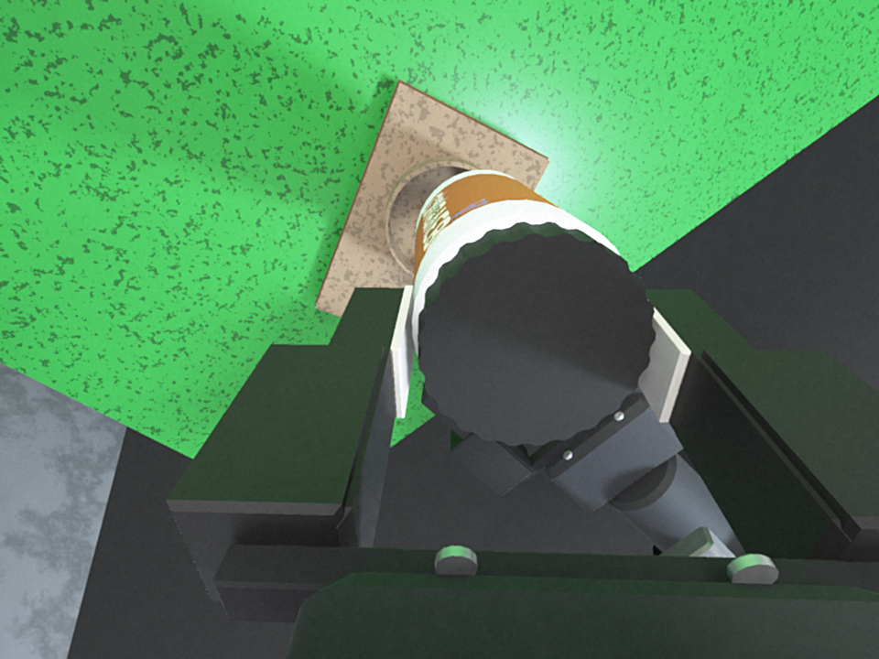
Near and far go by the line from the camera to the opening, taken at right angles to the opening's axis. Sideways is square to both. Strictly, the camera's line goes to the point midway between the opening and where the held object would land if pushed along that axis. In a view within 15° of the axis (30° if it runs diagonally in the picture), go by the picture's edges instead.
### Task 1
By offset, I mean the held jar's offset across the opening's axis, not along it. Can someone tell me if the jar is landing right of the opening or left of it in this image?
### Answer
It's landing right of it.
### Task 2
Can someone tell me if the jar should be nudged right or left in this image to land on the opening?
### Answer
It should be nudged left.
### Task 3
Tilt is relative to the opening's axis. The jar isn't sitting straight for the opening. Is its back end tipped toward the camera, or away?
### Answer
Toward
